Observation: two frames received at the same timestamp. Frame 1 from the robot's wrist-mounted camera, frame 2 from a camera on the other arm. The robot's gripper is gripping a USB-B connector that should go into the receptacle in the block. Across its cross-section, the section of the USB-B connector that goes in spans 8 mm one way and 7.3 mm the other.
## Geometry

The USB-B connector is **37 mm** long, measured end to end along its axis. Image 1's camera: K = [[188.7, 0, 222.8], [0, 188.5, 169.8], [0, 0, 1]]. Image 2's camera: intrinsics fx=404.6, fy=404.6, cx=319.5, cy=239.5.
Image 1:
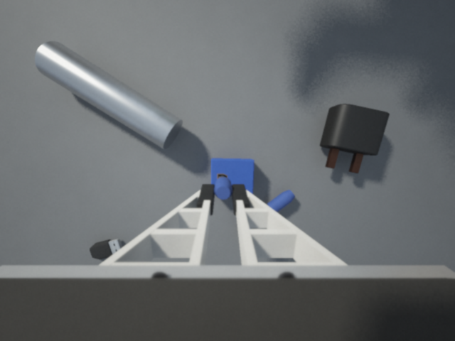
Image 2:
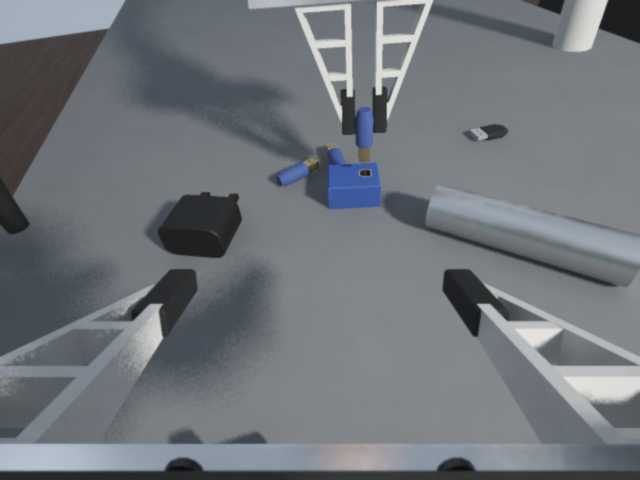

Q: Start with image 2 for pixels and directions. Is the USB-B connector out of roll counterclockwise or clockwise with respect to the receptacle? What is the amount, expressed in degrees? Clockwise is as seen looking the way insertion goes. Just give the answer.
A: Counterclockwise, 1°
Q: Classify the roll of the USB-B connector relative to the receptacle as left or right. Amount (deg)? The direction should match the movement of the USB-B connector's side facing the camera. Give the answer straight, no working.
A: Right, 1°
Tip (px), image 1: (223, 181)
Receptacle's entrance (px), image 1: (222, 179)
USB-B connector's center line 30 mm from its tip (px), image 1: (223, 190)
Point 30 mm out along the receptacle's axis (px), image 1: (222, 186)
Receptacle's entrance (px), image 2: (365, 172)
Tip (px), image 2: (364, 159)
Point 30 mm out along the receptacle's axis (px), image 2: (365, 135)
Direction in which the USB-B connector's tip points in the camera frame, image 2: [0.07, 0.74, 0.67]
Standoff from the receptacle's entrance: 1.1 cm
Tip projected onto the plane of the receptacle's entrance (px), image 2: (364, 172)
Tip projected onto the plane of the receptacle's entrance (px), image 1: (223, 179)
